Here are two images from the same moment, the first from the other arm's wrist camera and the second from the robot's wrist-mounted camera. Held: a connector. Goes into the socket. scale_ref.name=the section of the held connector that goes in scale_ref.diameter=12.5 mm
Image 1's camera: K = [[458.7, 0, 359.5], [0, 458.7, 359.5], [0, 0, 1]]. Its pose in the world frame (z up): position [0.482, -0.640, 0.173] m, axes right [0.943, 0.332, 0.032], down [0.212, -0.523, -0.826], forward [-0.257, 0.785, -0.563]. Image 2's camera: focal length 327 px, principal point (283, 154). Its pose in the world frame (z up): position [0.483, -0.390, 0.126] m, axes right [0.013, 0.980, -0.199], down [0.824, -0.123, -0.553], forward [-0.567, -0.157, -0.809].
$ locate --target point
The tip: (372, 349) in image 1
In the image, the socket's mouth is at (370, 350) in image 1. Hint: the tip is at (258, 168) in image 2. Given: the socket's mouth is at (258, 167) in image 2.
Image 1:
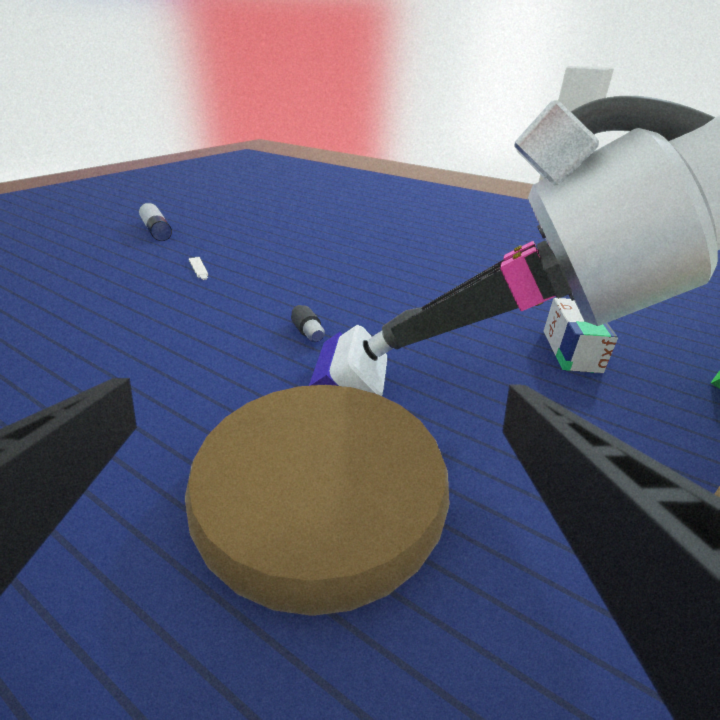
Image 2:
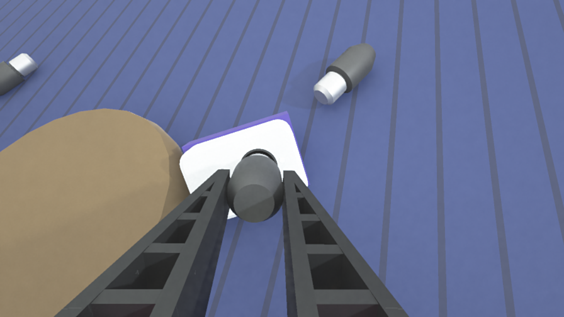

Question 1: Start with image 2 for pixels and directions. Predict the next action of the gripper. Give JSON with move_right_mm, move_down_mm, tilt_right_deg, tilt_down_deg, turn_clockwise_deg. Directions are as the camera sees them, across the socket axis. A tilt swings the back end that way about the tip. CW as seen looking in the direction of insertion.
{"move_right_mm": 0.1, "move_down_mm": -0.2, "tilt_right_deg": -1, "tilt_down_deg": 0, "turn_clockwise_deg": 0}
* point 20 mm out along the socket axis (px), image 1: (396, 333)
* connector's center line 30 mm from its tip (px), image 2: (255, 194)
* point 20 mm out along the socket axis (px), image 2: (256, 182)
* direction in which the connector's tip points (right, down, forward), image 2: [-0.05, -0.20, 0.98]
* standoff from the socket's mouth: 1.6 mm
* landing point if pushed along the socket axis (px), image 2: (258, 167)
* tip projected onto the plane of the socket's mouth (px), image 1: (370, 350)
